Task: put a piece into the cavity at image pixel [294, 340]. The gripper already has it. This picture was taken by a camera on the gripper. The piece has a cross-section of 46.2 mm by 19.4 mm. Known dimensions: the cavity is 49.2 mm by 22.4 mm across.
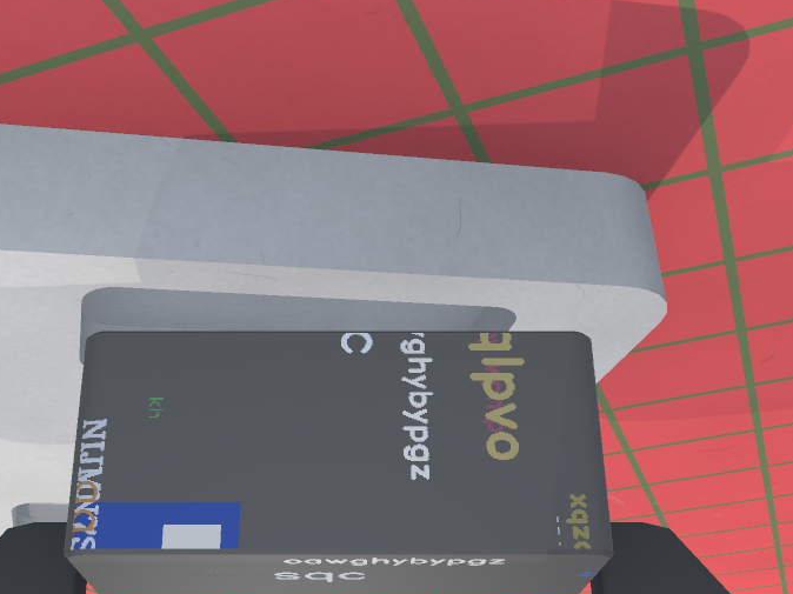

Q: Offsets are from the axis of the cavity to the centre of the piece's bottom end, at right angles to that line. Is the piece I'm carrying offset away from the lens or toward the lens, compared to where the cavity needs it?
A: It's offset toward the lens.
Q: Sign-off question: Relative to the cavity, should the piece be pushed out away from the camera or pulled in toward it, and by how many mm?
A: Out away from the camera, 19 mm
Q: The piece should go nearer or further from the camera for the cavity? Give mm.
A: Further, 19 mm.
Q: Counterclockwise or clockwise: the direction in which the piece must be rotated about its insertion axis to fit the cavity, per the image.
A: clockwise
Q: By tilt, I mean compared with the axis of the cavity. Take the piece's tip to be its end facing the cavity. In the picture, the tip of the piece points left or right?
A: right
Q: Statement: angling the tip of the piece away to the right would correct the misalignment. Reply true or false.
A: false
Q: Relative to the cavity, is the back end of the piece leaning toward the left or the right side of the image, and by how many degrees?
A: Toward the left side, 3 degrees
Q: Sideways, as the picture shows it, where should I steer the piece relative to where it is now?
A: Further left
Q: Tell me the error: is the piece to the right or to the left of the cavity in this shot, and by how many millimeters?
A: To the right, 5 millimeters
